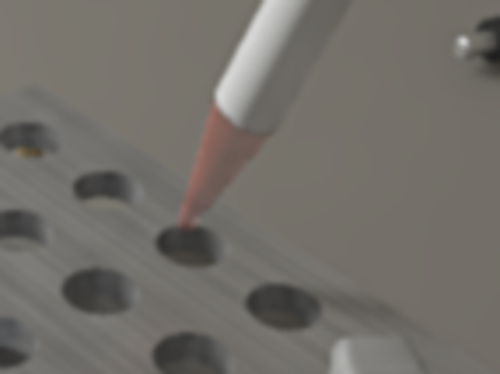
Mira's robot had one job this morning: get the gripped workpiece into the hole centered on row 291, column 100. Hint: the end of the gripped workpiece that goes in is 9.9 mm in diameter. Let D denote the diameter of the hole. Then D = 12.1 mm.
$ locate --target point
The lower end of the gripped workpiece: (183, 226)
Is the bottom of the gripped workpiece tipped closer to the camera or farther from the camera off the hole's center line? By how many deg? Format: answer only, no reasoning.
farther, 4 deg

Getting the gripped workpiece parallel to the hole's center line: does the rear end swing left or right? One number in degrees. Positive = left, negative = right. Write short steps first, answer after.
Bottom at (183, 226)
30 mm back along its center line: (267, 75)
If it were straight, that would be at (206, 53)
The difference has a component of 63.3 px right
At about 7.05 px/mm, that's 63.3 / 7.05 = 9.0 mm
Its rear end leans asin(9.0 / 30) = 17° that way, so its bottom points left
So: 17

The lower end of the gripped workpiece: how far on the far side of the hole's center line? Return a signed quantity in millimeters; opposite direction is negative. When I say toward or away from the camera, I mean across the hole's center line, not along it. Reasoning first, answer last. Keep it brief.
Bottom at (183, 226), hole at (100, 291)
Gap along the axis ≈ 8.4 mm
Pushed straight in, it lands at (178, 270)
Its miss has a component of 29.2 px farther from the camera
Scale that way ≈ 3.8 px/mm
Offset = 29.2 / 3.8 = 7.7 mm
So: 7.7
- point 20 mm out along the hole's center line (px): (109, 182)
